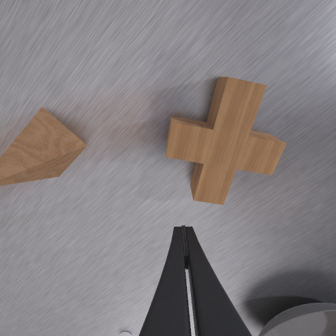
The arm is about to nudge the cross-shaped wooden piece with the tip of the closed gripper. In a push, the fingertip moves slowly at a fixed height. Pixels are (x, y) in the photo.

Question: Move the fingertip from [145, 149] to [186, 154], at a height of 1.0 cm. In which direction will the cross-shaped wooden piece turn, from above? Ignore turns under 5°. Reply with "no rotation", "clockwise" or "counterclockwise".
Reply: counterclockwise

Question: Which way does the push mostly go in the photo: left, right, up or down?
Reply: right
